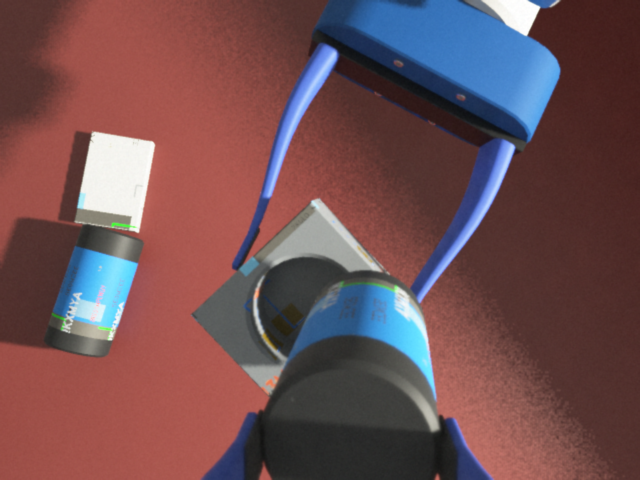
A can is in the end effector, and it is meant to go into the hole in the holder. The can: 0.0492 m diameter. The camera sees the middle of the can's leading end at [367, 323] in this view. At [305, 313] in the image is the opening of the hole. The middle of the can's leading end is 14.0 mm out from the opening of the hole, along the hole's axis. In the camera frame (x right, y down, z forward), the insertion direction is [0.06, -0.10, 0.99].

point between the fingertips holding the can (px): [349, 441]
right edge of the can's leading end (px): [419, 325]
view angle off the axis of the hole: 13.8°
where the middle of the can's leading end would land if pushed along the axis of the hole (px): [366, 316]
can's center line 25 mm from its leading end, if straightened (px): [368, 339]

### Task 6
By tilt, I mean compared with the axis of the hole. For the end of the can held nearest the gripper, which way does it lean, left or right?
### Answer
left

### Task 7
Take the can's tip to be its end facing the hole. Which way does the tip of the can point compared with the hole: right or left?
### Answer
Right

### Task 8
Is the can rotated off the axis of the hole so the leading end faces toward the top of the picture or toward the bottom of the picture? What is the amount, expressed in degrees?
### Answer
6.0° up

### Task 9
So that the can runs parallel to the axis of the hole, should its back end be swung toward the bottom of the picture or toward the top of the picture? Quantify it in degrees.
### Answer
6.0° up

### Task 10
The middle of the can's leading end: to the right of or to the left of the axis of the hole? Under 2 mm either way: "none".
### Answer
right

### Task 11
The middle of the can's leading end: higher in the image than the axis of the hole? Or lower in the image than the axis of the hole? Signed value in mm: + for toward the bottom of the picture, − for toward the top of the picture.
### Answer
1.1

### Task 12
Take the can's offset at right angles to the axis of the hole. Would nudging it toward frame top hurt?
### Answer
No
